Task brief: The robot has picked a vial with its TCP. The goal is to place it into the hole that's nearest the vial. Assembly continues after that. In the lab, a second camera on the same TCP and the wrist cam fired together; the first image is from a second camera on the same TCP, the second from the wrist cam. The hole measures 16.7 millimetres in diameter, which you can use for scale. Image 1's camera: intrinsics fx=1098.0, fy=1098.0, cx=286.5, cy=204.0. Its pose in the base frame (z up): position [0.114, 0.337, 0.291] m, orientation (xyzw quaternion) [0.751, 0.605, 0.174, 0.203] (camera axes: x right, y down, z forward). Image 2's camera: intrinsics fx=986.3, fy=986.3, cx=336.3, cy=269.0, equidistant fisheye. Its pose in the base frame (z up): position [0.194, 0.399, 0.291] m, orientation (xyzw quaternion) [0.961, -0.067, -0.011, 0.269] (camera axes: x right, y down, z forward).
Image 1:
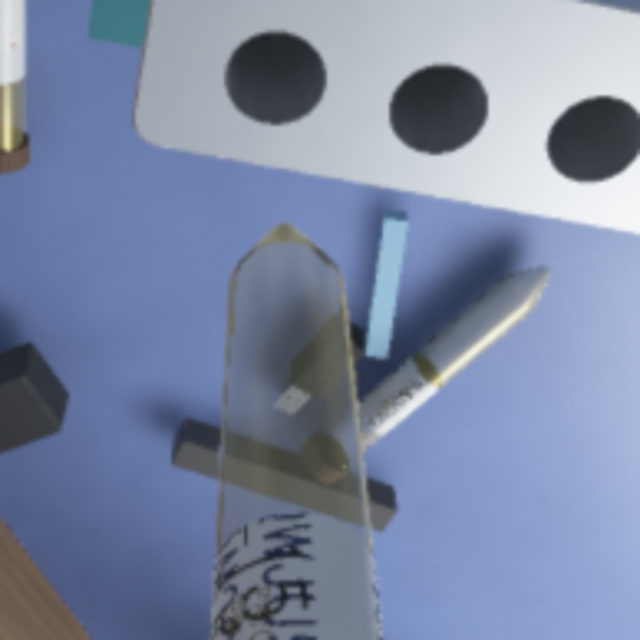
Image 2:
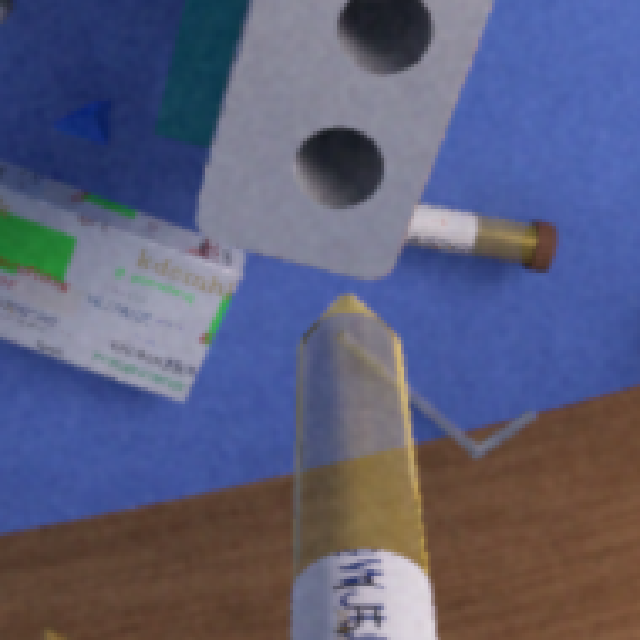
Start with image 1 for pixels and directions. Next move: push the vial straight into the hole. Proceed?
Yes. It's lined up and straight, so slide it straight in.
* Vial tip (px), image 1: (284, 234)
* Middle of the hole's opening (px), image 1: (275, 79)
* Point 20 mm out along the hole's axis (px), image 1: (276, 135)
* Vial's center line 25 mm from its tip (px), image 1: (288, 359)
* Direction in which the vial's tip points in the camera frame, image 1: [-0.02, -0.52, 0.86]
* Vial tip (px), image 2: (347, 304)
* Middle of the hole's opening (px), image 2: (339, 168)
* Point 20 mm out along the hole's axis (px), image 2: (341, 220)
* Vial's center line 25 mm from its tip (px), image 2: (352, 417)
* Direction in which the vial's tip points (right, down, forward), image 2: [-0.02, -0.52, 0.86]
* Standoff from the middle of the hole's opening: 47 mm
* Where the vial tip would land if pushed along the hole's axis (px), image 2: (341, 164)
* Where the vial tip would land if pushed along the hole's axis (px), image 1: (280, 80)
